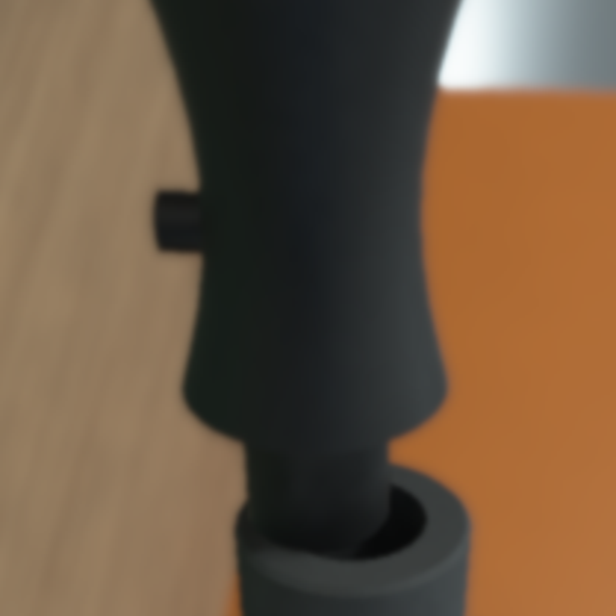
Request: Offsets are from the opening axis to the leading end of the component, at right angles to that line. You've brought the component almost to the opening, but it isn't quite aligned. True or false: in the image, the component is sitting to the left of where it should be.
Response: True

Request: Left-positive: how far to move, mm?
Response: -2.2 mm

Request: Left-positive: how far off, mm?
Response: 2.2 mm

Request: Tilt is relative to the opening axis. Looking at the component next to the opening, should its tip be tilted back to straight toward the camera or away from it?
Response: Its tip should be tilted back toward the camera.

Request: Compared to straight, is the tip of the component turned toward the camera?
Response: No
